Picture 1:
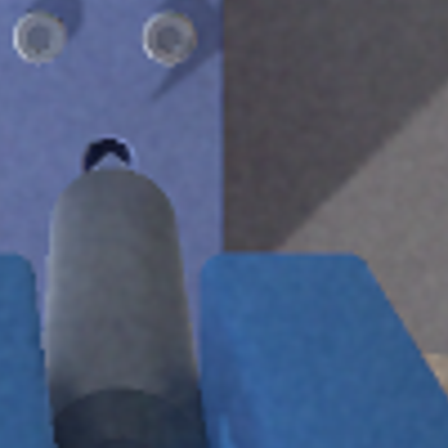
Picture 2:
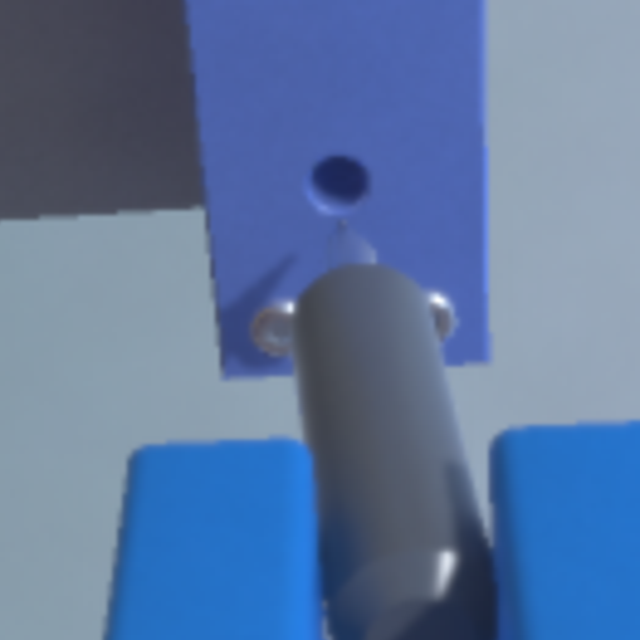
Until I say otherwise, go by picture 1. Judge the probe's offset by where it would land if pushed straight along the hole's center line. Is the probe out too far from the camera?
No
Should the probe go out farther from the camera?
Yes
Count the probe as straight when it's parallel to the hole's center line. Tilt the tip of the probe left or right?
Left
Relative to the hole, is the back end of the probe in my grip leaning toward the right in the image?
No
